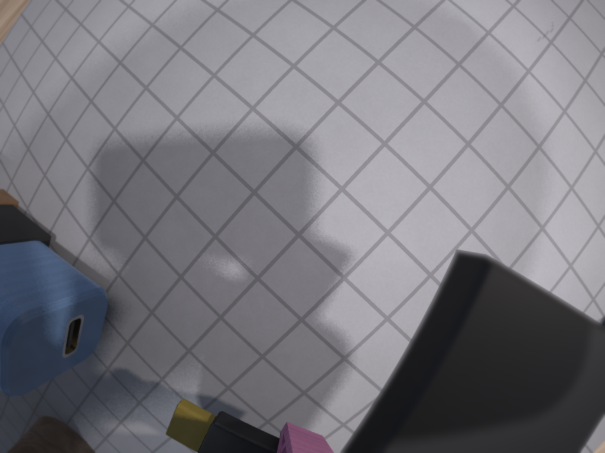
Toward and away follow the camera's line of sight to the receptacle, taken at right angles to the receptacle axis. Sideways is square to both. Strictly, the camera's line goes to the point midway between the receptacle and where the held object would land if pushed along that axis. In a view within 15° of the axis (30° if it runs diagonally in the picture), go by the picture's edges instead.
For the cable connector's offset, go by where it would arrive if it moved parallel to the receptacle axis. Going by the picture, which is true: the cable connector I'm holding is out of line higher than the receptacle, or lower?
lower

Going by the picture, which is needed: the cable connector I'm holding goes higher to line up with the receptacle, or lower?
higher

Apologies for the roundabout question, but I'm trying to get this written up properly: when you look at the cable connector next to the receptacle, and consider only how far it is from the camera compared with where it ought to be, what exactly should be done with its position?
Move it farther from the camera

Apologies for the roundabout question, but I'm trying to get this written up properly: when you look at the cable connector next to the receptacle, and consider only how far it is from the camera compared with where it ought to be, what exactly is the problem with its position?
It's too close to the camera
